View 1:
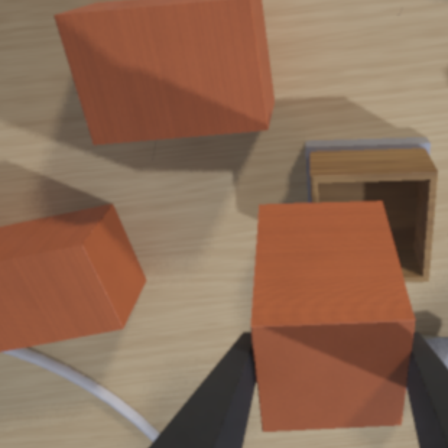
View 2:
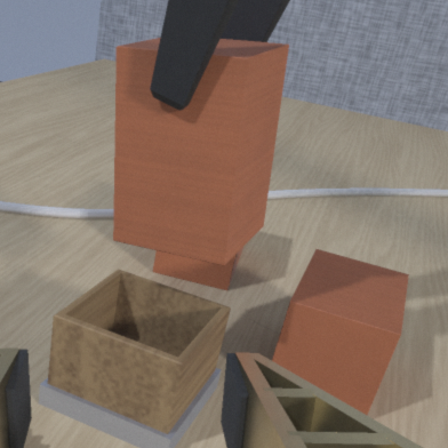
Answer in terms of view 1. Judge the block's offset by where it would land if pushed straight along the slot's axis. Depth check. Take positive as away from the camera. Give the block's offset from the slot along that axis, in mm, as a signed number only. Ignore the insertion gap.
-5.1
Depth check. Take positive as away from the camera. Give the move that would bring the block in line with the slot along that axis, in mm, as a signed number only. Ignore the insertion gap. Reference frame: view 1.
+5.1
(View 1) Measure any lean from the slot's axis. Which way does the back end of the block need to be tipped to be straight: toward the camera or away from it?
The back end needs to be tipped toward the camera.
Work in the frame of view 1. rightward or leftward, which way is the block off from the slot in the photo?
leftward
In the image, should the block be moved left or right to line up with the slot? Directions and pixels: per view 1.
Right
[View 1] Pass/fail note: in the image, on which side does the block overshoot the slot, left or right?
Left
